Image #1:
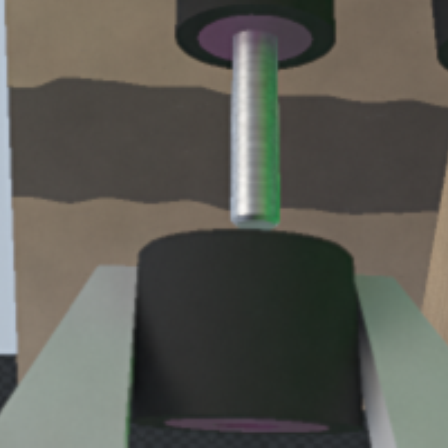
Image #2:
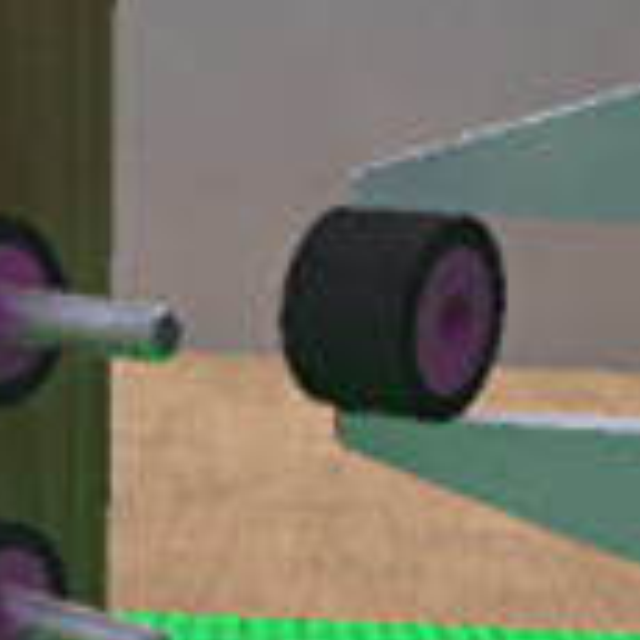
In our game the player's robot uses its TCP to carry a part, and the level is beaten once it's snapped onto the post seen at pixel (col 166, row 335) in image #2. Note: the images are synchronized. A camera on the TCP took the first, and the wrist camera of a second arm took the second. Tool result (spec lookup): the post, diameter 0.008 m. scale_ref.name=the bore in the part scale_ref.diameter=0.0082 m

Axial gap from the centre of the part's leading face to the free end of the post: 10.6 mm
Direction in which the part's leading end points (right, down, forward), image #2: [-0.78, -0.25, 0.57]
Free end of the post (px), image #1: [255, 225]

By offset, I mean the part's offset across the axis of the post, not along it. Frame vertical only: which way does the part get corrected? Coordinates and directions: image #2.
Toward the bottom
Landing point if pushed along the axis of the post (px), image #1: [245, 176]
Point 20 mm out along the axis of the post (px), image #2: [281, 351]
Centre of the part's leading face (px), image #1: [244, 253]
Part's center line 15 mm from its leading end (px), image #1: [245, 374]
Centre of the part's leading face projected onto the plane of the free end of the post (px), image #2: [277, 300]

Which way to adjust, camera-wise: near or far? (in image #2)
Near.
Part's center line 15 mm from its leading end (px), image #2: [420, 317]
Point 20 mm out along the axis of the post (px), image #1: [256, 358]
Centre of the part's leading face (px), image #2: [334, 306]
